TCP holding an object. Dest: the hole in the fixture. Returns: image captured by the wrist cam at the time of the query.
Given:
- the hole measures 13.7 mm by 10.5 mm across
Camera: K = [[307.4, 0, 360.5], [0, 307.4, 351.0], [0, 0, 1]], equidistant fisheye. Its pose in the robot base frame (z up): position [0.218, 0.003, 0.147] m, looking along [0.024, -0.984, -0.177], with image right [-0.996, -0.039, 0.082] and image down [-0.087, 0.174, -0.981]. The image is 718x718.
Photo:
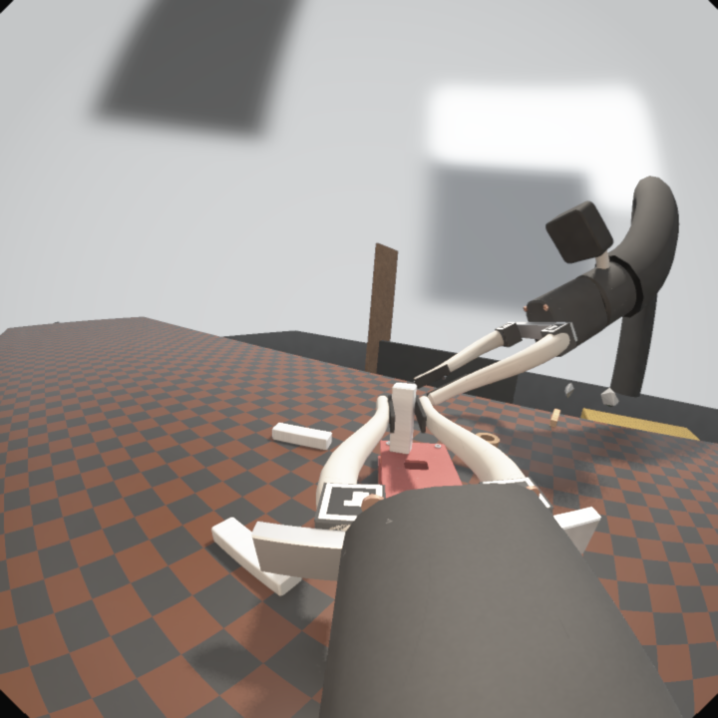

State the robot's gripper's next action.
Swing the object's tail end 3.7° to the right, pivoting on its tip. Roll it 18.2° anticlockwise, as seen from its tail end. Move the object 10.3 mm to the right and 11.0 mm toward the viewer. Then guide it straight in.
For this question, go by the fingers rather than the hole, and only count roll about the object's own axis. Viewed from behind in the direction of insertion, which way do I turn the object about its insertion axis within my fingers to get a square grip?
Anticlockwise
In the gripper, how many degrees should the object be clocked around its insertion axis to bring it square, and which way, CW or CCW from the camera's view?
18.2° CCW
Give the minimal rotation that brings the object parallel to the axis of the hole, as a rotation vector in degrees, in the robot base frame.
[0, -4, 0]
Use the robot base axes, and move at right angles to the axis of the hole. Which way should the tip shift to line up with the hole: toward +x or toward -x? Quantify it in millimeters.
8.1 mm -x
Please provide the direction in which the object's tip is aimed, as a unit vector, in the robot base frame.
[-0.07, -0.01, -1.00]
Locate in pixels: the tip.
(400, 449)
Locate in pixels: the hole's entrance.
(416, 464)
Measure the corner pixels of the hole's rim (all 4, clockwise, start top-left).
(403, 459), (426, 460), (429, 470), (404, 469)
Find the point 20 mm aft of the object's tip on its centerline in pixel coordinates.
(402, 419)
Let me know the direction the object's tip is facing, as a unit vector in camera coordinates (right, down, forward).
[-0.02, 0.98, 0.18]
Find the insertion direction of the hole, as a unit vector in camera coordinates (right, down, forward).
[-0.08, 0.98, 0.18]
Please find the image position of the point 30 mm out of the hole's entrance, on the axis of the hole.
(424, 415)
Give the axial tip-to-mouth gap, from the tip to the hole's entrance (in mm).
2.3
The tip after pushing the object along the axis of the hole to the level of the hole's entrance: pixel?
(400, 453)
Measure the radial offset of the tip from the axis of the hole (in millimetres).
15.1
